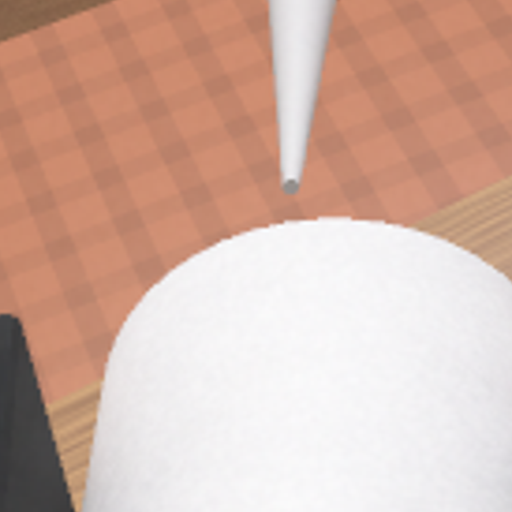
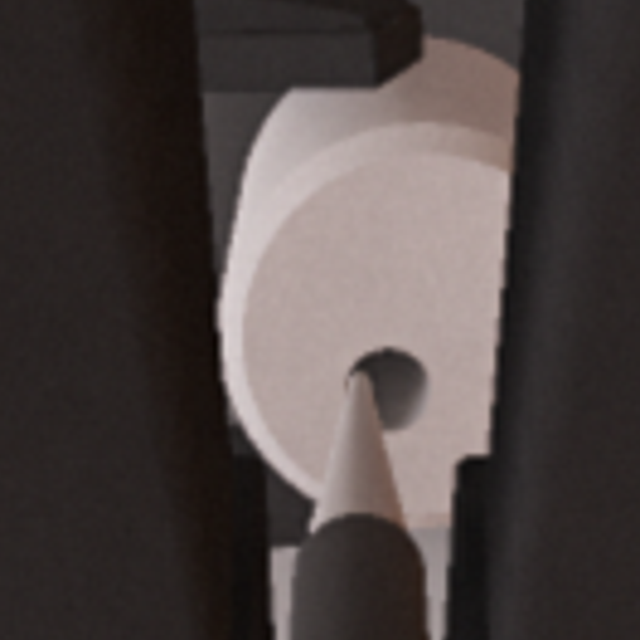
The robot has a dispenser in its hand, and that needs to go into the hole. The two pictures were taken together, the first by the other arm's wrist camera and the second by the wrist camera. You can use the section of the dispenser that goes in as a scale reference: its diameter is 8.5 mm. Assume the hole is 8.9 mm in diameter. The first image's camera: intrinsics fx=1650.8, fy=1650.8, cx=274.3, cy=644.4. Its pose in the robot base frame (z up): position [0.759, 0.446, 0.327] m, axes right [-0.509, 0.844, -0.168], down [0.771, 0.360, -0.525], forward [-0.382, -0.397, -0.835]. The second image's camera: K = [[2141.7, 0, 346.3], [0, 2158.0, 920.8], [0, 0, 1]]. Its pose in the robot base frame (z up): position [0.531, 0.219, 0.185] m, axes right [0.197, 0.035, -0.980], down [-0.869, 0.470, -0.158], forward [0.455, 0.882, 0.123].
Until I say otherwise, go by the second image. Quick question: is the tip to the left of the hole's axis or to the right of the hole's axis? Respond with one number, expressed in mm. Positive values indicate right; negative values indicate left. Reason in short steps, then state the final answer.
Tip at (359, 381), hole at (387, 390)
Gap along the axis ≈ 25.7 mm
Pushed straight in, it lands at (359, 300)
Its miss has a component of 26.8 px left
Scale that way ≈ 9.83 px/mm
Offset = 26.8 / 9.83 = 2.7 mm
So: -2.7
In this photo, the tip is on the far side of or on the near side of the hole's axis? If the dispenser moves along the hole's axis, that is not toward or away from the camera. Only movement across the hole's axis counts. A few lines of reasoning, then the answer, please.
The second image: tip at (359, 381), hole at (387, 390)
The first image: tip at (291, 187), hole at (388, 370)
Let g be the gap along the axis, d the offset away from the second image's camera, and s the offset to the right in the second image
s ≈ -2.7 mm
In the second image it looks -0.9 mm out along the axis: 0.31 g + 0.95 d + 0.02 s = -0.9
In the first image it looks 17.9 mm out along the axis: 0.62 g + 0.01 d - 0.79 s = 17.9
Solving: g = 25.6 mm, d = -9.2 mm
So: near side
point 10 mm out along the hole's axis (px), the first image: (388, 302)
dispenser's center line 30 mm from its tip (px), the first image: (299, 37)
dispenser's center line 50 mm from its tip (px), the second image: (359, 607)
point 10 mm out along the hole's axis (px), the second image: (389, 423)
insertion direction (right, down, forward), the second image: [0.01, -0.53, 0.85]
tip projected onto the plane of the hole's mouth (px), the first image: (281, 348)
